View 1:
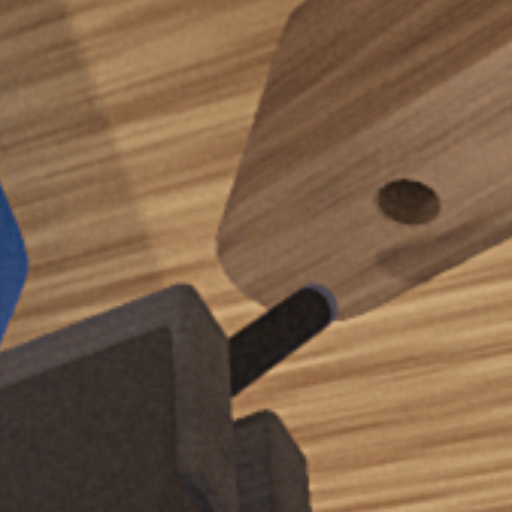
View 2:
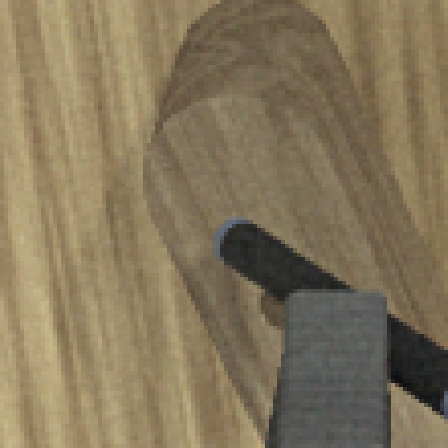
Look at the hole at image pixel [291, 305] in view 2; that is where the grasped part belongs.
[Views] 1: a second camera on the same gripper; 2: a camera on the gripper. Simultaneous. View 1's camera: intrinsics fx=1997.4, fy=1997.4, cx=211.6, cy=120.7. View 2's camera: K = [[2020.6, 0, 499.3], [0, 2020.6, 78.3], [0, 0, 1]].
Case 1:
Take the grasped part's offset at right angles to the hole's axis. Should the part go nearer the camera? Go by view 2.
No
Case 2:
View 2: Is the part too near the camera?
Yes
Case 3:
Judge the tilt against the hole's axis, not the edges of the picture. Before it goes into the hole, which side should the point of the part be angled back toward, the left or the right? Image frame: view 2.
It should be angled back toward the right.
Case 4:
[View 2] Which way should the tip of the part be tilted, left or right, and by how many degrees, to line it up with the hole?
Right, 29.0 degrees
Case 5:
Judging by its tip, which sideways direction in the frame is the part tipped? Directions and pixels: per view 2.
Left
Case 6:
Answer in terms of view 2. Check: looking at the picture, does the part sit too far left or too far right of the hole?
Too far left
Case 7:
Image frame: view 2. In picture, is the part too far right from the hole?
No
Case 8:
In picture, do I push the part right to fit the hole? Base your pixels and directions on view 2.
Yes
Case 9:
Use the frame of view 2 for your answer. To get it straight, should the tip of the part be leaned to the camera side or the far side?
Lean it 9.4° to the camera side.
